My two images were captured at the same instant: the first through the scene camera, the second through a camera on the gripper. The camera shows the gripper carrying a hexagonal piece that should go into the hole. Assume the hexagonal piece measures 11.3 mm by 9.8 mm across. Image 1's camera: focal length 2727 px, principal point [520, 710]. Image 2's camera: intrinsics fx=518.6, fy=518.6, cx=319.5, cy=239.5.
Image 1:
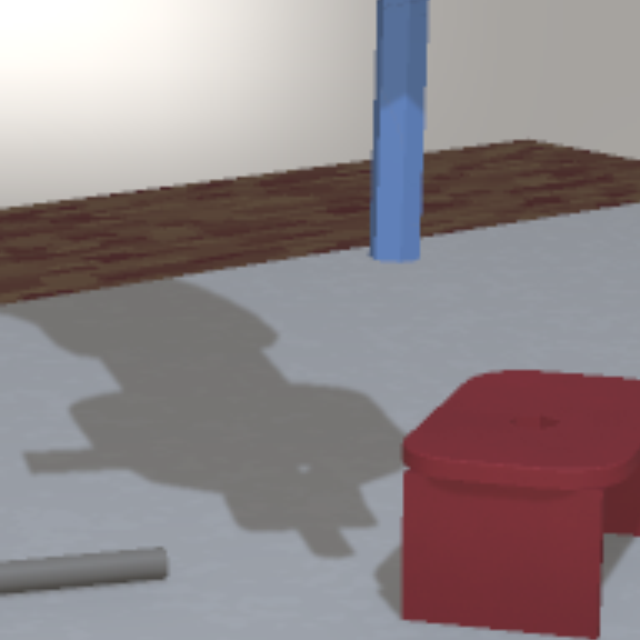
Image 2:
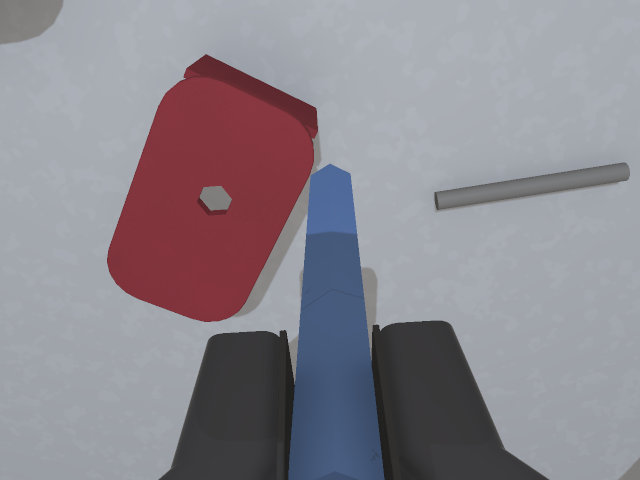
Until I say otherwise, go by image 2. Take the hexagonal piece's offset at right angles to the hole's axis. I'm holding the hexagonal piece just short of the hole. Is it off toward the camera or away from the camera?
It's off toward the camera.

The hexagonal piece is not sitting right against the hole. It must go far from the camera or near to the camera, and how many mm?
Far from the camera, by 30 mm.

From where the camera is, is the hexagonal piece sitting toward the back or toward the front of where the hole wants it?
front

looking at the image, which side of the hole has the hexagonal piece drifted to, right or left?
right

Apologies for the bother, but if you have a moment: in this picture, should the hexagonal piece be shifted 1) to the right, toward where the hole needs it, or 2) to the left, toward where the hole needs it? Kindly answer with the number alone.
2

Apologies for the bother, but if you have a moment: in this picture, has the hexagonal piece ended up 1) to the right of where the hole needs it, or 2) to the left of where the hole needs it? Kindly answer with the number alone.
1

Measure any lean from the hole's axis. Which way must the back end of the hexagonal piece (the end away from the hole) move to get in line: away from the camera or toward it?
Toward it

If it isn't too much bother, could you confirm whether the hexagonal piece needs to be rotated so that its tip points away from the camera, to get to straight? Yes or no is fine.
Yes
